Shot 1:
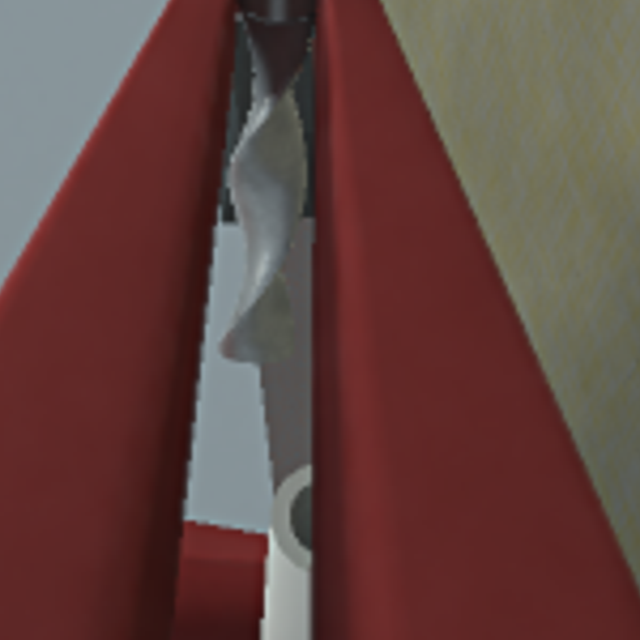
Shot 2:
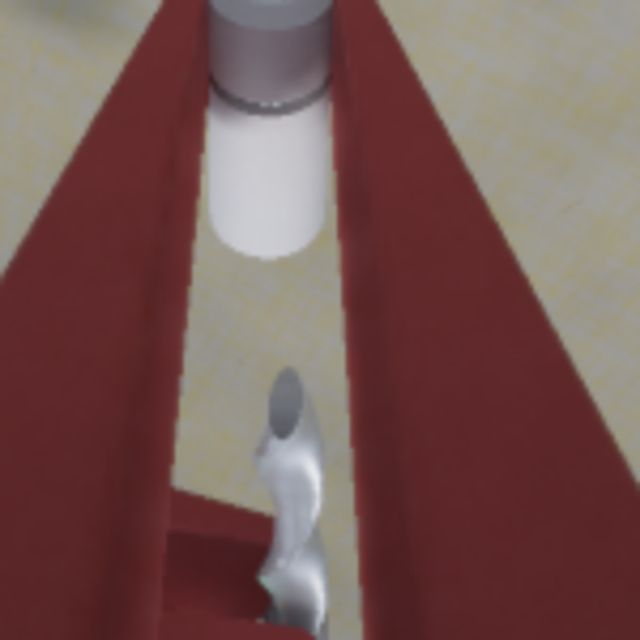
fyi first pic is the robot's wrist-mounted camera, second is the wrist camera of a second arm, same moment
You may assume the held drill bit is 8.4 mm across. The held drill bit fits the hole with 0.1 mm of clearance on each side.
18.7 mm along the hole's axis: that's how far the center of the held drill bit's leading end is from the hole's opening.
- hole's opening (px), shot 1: (328, 517)
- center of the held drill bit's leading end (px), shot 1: (256, 350)
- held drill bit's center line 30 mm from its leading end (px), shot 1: (271, 99)
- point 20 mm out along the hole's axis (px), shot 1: (341, 367)
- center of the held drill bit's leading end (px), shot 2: (285, 402)
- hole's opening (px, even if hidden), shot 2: (267, 208)
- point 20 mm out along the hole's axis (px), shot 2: (265, 333)
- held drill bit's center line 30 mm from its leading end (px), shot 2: (293, 570)
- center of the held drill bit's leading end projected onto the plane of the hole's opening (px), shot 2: (289, 282)
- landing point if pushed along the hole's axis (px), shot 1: (247, 487)
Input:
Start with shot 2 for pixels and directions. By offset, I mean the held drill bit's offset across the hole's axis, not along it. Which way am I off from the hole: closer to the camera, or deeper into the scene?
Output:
Closer to the camera.
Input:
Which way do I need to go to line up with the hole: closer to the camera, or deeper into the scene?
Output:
Deeper into the scene.
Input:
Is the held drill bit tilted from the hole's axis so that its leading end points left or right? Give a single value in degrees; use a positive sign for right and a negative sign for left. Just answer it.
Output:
-3
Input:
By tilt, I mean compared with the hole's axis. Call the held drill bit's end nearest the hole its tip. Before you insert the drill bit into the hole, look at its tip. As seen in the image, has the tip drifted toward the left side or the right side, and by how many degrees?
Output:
The left side, 3 degrees
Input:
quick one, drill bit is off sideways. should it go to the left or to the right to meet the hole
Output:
to the left
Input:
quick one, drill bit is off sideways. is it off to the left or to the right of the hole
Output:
to the right
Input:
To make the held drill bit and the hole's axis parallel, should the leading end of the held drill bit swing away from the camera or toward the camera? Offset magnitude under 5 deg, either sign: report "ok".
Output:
ok
